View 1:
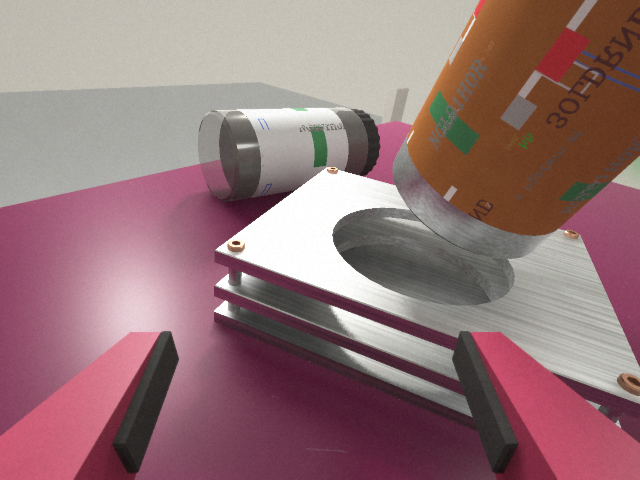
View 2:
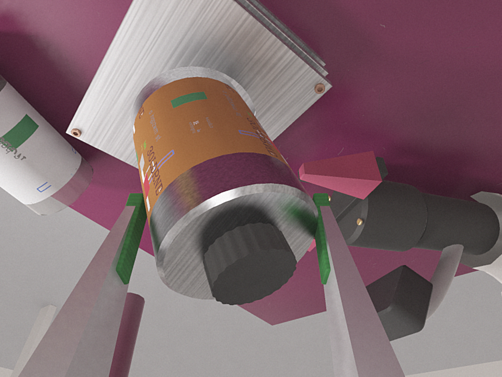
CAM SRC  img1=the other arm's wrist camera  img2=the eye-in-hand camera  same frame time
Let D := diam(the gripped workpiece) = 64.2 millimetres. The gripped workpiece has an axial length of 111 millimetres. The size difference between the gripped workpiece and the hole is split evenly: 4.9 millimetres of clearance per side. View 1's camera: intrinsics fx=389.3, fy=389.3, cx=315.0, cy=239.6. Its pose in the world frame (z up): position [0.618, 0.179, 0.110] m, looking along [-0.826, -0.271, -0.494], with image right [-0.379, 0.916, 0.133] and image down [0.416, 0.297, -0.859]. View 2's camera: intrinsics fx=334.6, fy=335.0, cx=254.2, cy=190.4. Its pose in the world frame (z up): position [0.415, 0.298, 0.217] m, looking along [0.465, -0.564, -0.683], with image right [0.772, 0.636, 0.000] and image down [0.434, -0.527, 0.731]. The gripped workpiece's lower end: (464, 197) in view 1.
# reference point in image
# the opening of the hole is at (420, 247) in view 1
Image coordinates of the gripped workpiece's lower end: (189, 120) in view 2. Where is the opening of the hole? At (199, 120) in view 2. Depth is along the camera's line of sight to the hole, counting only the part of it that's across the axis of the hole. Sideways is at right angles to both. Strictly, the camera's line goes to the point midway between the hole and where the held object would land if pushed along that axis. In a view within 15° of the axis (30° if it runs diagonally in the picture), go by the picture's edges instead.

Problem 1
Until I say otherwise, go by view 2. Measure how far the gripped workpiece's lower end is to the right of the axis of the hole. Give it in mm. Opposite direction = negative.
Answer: -6.2
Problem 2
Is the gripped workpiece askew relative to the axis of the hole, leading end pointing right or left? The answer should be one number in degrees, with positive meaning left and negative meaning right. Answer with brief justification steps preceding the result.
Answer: Leading end at (189, 120)
50 mm back along its center line: (211, 173)
If it were straight, that would be at (175, 181)
The difference has a component of 33.6 px right
At about 2.14 px/mm, that's 33.6 / 2.14 = 15.7 mm
Its back end leans asin(15.7 / 50) = 18° that way, so its leading end points left
Final answer: 18
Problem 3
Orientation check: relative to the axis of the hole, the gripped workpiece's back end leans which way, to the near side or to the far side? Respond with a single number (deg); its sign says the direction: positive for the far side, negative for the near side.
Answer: -9
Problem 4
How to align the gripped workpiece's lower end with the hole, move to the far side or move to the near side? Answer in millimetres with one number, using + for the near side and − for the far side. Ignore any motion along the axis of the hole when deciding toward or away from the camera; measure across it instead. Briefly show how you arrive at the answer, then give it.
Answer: View 2: leading end at (189, 120), hole at (199, 120)
View 1: leading end at (464, 197), hole at (420, 247)
Let g be the gap along the axis, d the offset away from view 2's camera, and s the offset to the right in view 2
s ≈ -6.2 mm
In view 2 it looks 1.4 mm out along the axis: 0.59 g + 0.81 d + 0.02 s = 1.4
In view 1 it looks 24.0 mm out along the axis: 0.89 g - 0.17 d - 0.43 s = 24.0
Solving: g = 21.4 mm, d = -13.7 mm
Final answer: -13.7
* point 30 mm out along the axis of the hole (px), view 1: (441, 179)
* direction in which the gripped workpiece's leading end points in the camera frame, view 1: [-0.27, 0.63, 0.73]
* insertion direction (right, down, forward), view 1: [-0.13, 0.86, 0.49]
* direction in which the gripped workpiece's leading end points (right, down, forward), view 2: [-0.34, -0.65, 0.68]
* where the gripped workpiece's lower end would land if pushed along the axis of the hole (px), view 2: (193, 99)
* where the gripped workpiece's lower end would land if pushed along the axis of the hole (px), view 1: (448, 243)
